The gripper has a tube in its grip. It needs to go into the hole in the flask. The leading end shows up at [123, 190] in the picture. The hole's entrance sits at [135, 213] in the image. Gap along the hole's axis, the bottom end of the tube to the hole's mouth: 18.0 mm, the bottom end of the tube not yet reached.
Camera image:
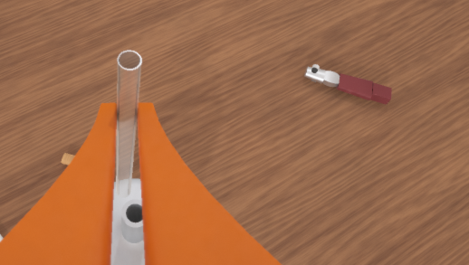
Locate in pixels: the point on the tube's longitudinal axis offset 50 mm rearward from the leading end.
[125, 145]
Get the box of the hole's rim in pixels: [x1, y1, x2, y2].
[125, 203, 144, 222]
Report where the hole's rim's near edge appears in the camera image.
[135, 222]
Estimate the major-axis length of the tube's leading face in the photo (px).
15 px
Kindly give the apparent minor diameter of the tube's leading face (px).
14 px
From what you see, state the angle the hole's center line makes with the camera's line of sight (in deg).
17°
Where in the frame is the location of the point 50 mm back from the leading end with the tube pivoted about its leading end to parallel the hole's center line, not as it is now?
[123, 146]
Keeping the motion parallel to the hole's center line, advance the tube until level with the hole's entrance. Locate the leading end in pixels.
[123, 202]
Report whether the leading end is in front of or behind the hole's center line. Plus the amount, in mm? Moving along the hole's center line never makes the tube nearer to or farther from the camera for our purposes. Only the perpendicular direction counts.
behind, 5.3 mm
